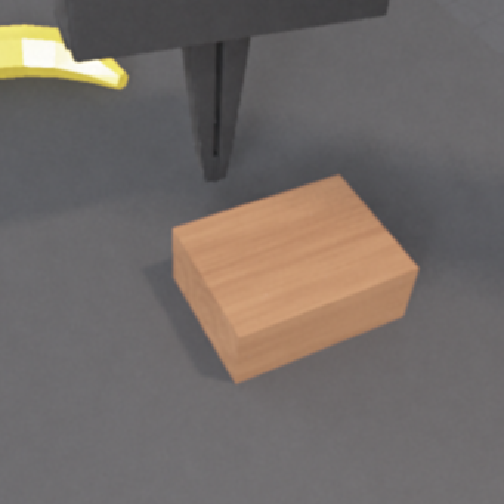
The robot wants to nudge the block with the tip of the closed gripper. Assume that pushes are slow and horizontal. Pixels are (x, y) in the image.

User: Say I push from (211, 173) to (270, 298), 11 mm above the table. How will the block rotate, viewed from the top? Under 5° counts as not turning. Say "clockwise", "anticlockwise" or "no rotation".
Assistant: anticlockwise

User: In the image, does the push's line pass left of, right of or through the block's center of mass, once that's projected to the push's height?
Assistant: Left of it

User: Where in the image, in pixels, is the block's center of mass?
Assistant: (290, 273)

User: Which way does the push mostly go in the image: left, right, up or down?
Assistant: down
